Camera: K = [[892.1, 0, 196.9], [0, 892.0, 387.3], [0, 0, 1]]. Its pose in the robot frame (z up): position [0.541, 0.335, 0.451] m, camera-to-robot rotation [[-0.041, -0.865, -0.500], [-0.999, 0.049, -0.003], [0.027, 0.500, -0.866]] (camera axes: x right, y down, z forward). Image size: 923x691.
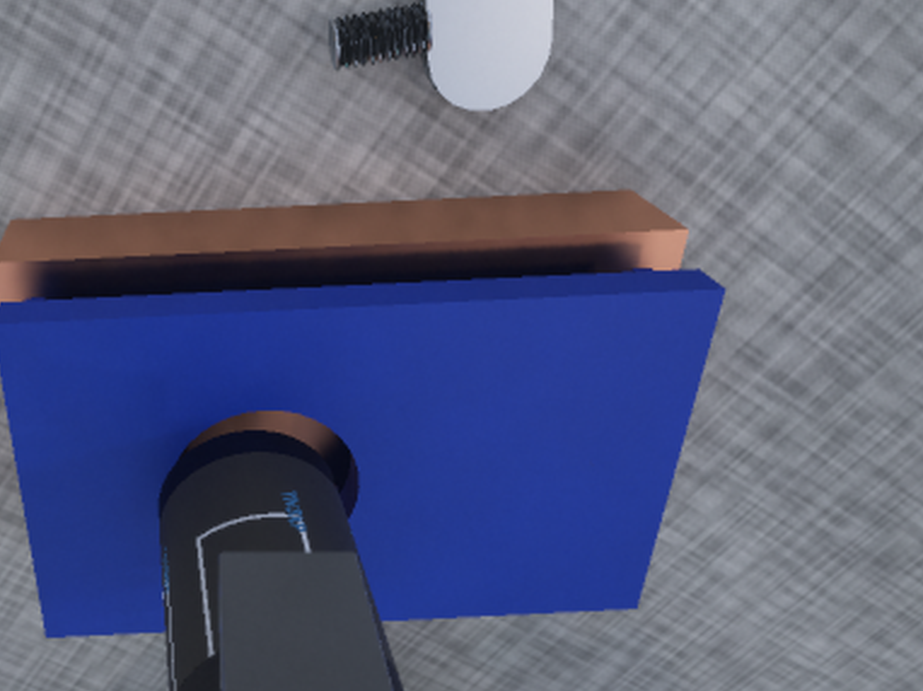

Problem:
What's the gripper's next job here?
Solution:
Tilt the gripped container's back end 2 deg to the left and 3 deg nearer to the camera, pivoting on its leading end. Shift the gripped container 2.9 mm to the right. Then push it straight in.

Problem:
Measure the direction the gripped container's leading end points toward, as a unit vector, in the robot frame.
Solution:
[0.04, 0.05, -1.00]

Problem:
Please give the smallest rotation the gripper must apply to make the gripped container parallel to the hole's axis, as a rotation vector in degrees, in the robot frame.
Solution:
[-3, 2, 0]

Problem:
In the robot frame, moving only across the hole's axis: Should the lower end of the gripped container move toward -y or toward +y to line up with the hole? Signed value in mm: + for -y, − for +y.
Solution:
3.0
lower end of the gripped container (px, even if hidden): (245,494)
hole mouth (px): (264,491)
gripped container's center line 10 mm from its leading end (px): (254,538)
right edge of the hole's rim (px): (359,479)
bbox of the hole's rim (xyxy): [169, 410, 359, 564]
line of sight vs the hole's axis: 37 deg
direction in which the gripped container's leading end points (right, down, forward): [-0.08, -0.53, 0.84]
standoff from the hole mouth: 0.9 mm
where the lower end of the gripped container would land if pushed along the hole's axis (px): (245,491)
